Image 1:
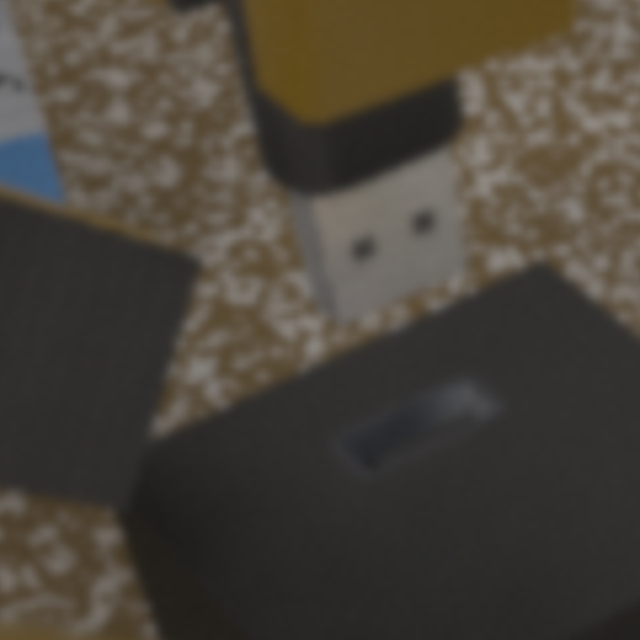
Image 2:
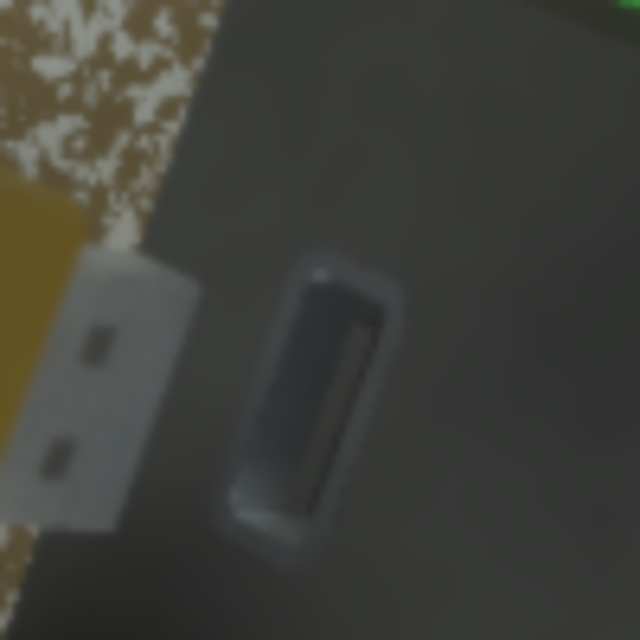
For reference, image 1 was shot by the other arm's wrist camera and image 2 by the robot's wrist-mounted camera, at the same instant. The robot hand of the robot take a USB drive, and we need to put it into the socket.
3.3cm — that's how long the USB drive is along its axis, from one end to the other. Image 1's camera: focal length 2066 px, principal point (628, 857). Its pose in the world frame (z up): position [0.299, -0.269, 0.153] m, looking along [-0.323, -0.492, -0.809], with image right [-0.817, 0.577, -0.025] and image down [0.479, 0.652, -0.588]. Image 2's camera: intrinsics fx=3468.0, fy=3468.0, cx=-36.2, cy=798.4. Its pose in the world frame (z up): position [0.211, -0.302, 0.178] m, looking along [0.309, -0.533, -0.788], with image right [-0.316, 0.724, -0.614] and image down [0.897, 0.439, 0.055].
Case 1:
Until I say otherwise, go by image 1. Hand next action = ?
It's lined up and straight, so push it straight in.
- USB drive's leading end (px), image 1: (391, 286)
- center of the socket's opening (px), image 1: (417, 426)
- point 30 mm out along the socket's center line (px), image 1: (354, 94)
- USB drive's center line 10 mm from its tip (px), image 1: (369, 172)
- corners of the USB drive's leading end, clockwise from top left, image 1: (310, 303), (440, 245), (470, 270), (339, 329)
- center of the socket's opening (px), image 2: (306, 410)
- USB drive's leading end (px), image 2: (125, 393)
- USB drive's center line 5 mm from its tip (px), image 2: (53, 384)
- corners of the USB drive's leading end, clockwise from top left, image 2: (135, 250), (205, 286), (115, 534), (48, 496)
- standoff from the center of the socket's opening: 13.8 mm
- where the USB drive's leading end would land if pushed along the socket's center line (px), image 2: (308, 413)
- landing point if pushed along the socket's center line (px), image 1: (417, 427)
